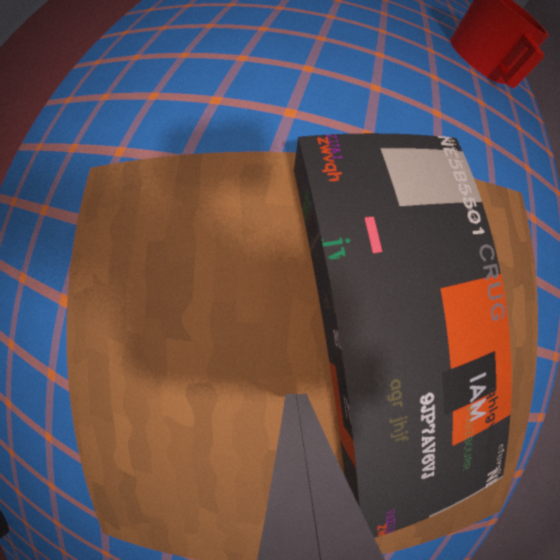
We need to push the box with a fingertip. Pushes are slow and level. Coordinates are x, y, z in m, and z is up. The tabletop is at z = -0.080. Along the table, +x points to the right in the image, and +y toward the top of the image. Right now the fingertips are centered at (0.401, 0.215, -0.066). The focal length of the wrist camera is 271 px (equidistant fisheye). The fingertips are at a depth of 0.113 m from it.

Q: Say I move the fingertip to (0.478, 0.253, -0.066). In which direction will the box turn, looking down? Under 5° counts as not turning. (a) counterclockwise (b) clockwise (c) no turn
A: c

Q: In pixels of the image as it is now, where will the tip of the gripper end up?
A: (445, 316)
